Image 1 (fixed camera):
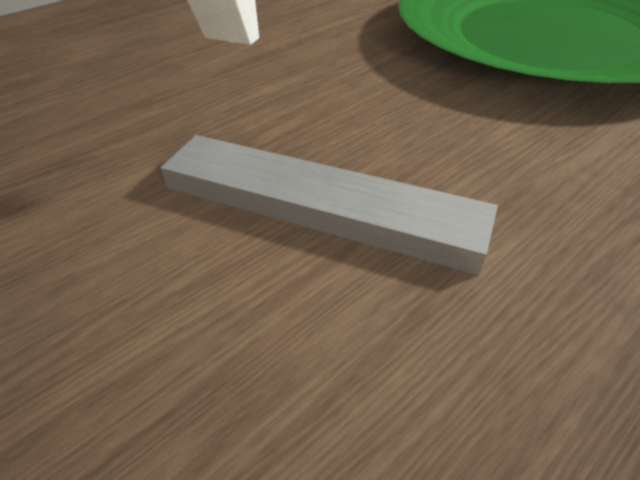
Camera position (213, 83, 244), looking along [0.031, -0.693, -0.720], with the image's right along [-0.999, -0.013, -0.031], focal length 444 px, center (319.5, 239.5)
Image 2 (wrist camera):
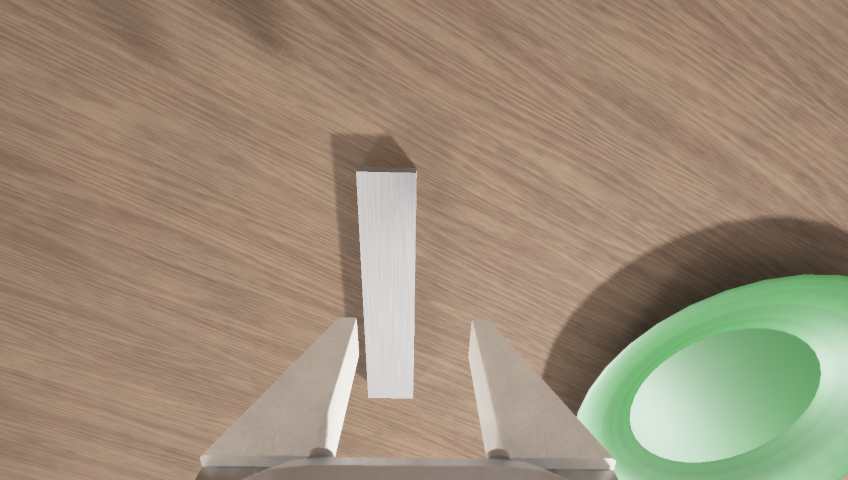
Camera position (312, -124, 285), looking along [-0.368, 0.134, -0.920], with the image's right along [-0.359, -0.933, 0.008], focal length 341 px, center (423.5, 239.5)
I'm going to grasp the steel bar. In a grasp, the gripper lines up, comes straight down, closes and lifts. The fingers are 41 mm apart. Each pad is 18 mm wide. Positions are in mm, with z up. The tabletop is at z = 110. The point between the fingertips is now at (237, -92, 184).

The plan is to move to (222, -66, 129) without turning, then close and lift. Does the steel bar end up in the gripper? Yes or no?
No

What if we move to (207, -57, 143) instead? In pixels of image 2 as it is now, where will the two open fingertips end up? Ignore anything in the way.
(336, 349) and (414, 350)

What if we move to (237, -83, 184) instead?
(336, 343) and (447, 345)

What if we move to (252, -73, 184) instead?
(292, 319) and (407, 321)

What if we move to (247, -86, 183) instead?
(331, 318) and (445, 320)
